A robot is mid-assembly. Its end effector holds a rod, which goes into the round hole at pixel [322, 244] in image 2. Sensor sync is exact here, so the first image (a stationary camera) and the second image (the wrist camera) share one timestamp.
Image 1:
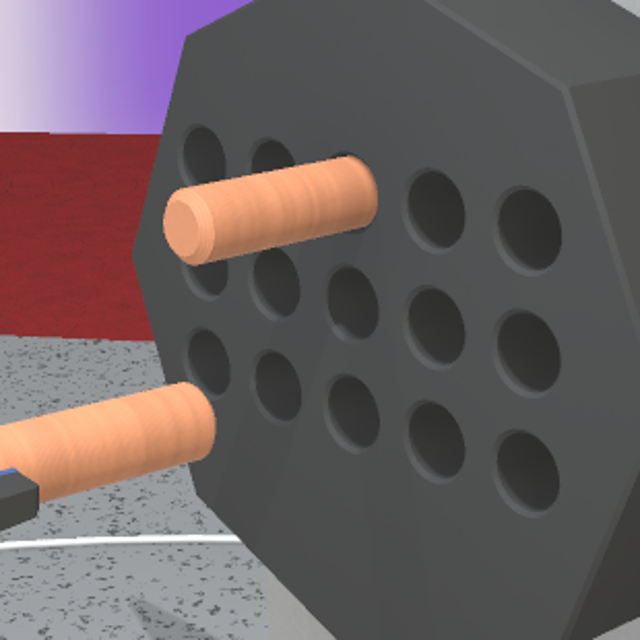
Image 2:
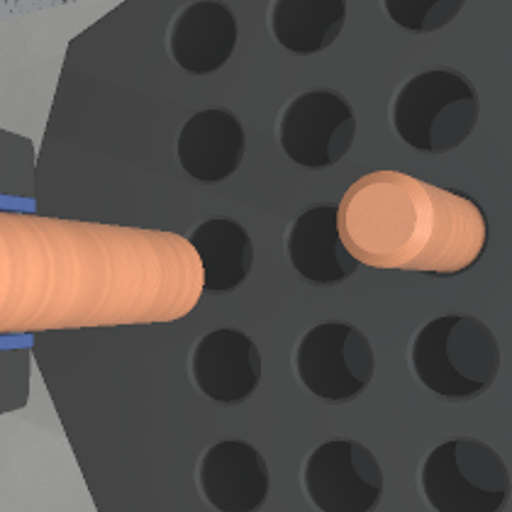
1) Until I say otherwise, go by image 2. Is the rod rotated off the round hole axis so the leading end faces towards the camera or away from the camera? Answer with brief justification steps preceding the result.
If it were straight, the rod would be seen about 27° from end-on
It's seen about 25° from end-on
Its tail end leans 27 - 25 = 2° towards the camera, so its leading end points away from the camera
=> away

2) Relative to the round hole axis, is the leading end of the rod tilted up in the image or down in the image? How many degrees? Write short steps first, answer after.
Leading end at [167, 276]
30 mm back along its center line: [69, 274]
If it were straight, that would be at [62, 274]
The difference has a component of 0.7 px up in the image
At about 7.75 px/mm, that's 0.7 / 7.75 = 0.1 mm
Its tail end leans asin(0.1 / 30) = 0° that way
=> 0°

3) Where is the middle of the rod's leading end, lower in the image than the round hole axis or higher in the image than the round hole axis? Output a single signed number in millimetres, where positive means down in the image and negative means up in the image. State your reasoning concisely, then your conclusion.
Leading end at [167, 276], round hole at [322, 244]
Gap along the axis ≈ 43.0 mm
Pushed straight in, it lands at [267, 278]
Its miss has a component of 38.3 px down in the image
Scale that way ≈ 5.26 px/mm
Offset = 38.3 / 5.26 = 7.3 mm
=> 7.3

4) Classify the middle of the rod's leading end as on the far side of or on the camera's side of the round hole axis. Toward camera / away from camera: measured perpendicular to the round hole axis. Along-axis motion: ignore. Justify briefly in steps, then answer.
Image 2: leading end at [167, 276], round hole at [322, 244]
Image 1: leading end at [197, 419], round hole at [349, 304]
Let g be the gap along the axis, d the offset away from image 2's camera, and s the offset downward in image 2
s ≈ 7.3 mm
In image 2 it looks 22.9 mm out along the axis: 0.31 g + 0.95 d - 0.06 s = 22.9
In image 1 it looks 31.2 mm out along the axis: 0.74 g + 0.33 d - 0.58 s = 31.2
Solving: g = 43.2 mm, d = 10.5 mm
=> far side
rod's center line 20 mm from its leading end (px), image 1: [107, 442]
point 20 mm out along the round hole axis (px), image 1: [272, 324]
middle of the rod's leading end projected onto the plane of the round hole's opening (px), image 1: [370, 367]
